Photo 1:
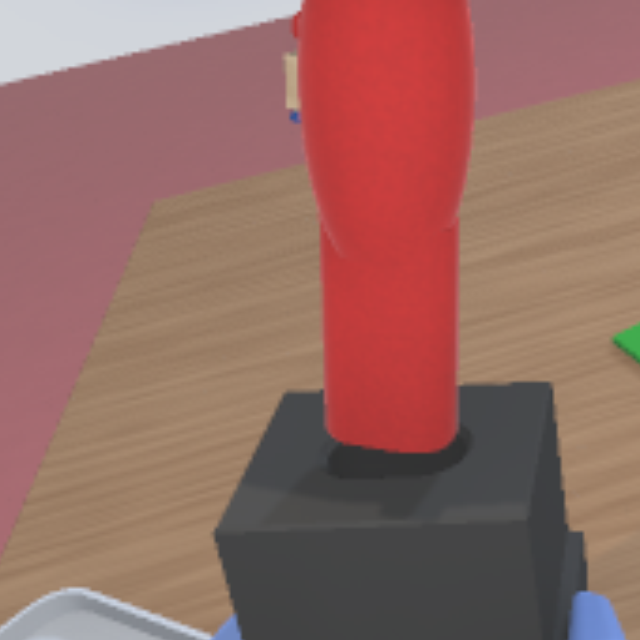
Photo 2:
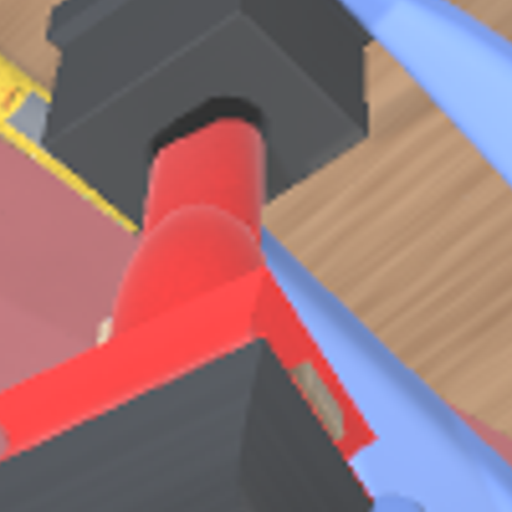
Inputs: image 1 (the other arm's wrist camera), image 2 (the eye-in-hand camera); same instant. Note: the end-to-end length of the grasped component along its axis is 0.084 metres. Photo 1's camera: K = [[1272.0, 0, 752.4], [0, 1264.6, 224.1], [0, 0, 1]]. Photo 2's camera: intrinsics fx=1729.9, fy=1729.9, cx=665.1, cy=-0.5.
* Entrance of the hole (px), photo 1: [395, 448]
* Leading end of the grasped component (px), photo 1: [391, 431]
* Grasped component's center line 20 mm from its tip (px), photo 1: [389, 240]
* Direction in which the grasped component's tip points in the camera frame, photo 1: [-0.09, 0.94, 0.34]
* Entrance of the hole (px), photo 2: [207, 143]
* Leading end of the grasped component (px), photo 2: [208, 156]
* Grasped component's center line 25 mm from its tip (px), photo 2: [197, 273]
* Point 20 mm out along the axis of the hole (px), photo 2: [198, 258]
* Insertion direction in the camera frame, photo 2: [-0.17, -0.52, 0.83]
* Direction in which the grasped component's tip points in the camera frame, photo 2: [-0.20, -0.38, 0.90]
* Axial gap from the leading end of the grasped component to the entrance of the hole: 2.2 mm
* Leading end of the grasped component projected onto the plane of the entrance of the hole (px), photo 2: [209, 145]
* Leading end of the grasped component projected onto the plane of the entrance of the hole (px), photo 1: [395, 450]
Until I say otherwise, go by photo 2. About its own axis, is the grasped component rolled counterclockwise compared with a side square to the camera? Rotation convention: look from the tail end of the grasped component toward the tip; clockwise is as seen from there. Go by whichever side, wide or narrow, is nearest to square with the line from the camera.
Yes
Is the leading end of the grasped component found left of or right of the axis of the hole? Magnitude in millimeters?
0.2 mm right
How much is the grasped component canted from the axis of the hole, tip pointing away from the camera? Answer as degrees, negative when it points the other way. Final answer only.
9
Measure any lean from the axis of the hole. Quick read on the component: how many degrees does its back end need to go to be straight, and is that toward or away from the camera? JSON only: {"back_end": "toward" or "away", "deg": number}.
{"back_end": "away", "deg": 9}
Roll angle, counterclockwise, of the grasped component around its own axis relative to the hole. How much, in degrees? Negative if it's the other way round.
-12
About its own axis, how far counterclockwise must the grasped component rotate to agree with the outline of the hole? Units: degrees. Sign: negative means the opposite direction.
12
